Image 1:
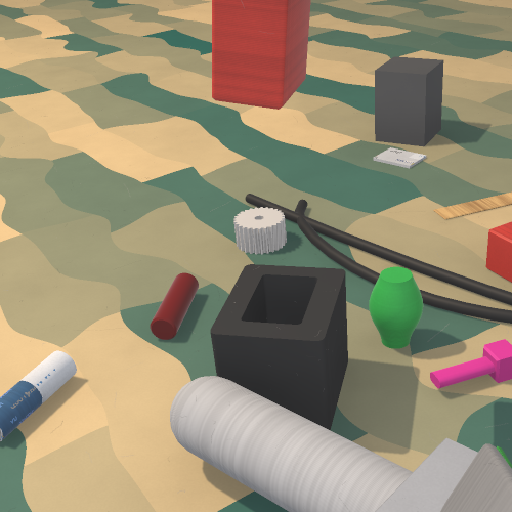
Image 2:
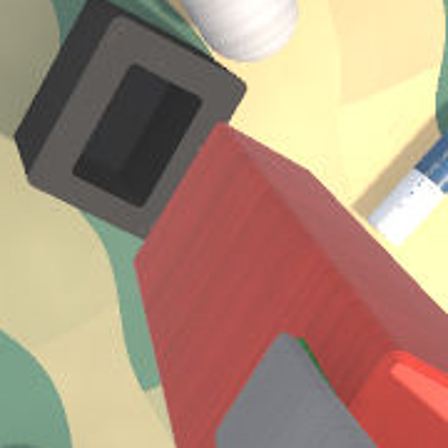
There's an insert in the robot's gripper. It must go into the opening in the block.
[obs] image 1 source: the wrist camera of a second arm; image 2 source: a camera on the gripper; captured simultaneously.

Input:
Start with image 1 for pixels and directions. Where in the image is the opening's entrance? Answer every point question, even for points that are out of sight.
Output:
(280, 298)

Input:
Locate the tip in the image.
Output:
(260, 90)

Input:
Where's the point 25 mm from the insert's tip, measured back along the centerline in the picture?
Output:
(263, 16)

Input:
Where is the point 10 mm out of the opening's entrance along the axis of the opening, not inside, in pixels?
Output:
(279, 277)

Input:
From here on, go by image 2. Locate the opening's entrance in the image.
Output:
(137, 136)

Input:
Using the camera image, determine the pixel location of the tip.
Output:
(221, 218)

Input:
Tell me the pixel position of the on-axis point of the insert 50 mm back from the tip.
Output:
(263, 296)

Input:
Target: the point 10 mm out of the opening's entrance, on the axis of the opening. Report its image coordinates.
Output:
(143, 145)

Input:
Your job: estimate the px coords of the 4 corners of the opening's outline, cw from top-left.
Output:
(131, 61), (204, 99), (142, 209), (69, 173)

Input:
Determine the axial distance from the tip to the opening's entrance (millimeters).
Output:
89.0 mm

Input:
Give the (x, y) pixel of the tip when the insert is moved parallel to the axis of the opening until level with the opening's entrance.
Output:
(143, 122)

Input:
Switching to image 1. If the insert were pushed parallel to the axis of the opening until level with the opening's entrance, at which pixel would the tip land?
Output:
(279, 304)

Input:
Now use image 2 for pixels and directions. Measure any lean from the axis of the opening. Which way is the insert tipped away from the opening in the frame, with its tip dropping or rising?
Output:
dropping

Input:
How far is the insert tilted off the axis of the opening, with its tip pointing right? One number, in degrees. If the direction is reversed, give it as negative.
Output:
6

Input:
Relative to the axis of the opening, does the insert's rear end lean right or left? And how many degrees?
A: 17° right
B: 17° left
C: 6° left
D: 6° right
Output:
C

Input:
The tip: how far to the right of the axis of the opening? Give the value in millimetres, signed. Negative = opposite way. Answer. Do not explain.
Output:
1.8

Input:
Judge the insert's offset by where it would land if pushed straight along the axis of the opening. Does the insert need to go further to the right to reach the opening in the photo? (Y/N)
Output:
N

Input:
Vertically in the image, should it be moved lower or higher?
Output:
Lower

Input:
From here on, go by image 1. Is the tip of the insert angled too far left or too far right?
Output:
Too far left

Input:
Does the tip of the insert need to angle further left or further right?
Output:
Further right
